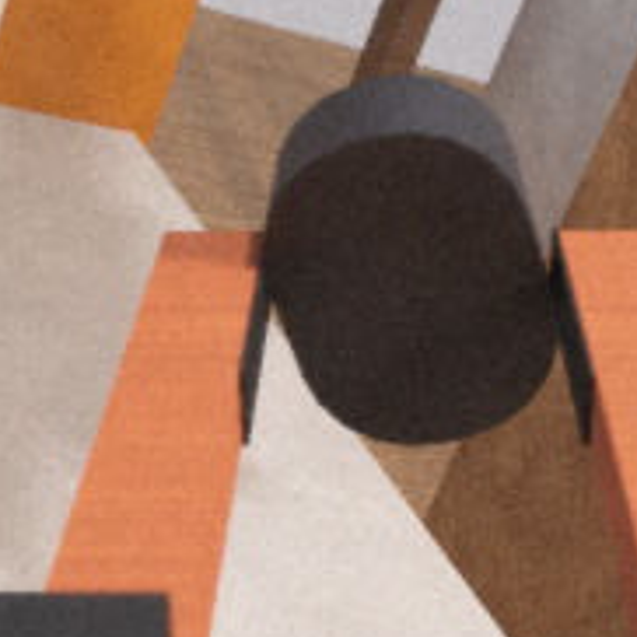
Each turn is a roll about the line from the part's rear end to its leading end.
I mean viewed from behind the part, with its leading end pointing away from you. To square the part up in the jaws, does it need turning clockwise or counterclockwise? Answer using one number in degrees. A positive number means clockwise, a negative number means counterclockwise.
+17
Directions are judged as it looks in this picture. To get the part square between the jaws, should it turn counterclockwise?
no
